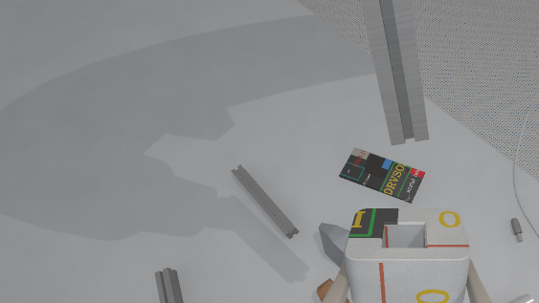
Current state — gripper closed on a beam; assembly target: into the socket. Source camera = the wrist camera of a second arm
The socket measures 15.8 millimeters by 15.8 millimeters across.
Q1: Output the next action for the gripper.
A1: Swing the beam's tail end 9° right and 3° to the far side, pivoting on its tip. Move the beam 2.8 mm left and 31.4 mm to the near side. Then push it straight in.
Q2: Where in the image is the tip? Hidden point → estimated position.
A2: [409, 135]
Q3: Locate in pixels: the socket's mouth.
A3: [403, 234]
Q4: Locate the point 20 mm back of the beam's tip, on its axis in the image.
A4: [400, 83]
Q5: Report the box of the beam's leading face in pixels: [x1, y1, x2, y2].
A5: [391, 126, 429, 145]
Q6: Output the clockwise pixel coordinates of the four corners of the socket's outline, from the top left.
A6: [384, 222], [424, 222], [425, 246], [381, 246]
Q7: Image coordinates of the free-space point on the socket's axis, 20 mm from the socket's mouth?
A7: [402, 185]
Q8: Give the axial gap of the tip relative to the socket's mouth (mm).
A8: 27.4
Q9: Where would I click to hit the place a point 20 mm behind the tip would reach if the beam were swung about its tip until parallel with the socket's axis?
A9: [409, 81]
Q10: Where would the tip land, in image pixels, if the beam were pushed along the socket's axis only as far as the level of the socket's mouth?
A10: [410, 195]
